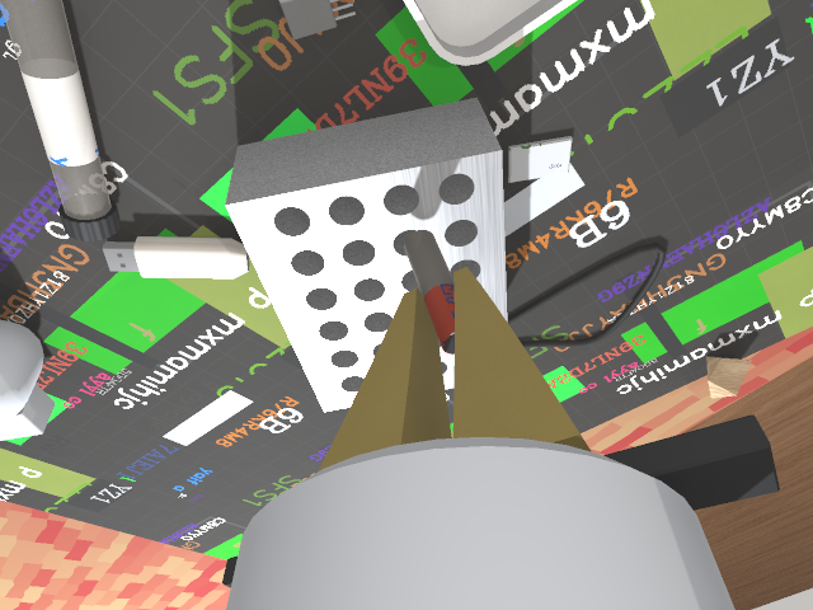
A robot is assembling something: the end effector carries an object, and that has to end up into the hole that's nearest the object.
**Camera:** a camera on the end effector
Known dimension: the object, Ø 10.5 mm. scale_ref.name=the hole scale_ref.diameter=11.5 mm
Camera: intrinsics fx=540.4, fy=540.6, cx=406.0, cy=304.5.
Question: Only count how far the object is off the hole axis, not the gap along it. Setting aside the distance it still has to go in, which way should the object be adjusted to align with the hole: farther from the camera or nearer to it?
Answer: Farther
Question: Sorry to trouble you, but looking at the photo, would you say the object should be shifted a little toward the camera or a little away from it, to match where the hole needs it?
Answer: away
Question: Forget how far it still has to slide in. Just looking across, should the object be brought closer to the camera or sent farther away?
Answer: farther away
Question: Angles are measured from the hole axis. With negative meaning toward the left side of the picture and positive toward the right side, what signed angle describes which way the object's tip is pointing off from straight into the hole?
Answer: -7°
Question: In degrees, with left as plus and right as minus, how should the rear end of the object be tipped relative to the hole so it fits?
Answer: +7°
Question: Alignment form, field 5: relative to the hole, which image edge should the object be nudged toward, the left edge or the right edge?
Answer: Left edge
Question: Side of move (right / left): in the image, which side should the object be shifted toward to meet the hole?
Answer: Left
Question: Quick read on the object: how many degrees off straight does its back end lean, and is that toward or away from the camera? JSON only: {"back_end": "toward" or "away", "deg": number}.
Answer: {"back_end": "away", "deg": 3}
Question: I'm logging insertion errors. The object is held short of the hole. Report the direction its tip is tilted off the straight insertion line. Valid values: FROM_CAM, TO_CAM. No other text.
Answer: TO_CAM
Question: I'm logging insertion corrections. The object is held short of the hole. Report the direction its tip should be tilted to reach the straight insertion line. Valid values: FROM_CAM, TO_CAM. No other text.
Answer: FROM_CAM
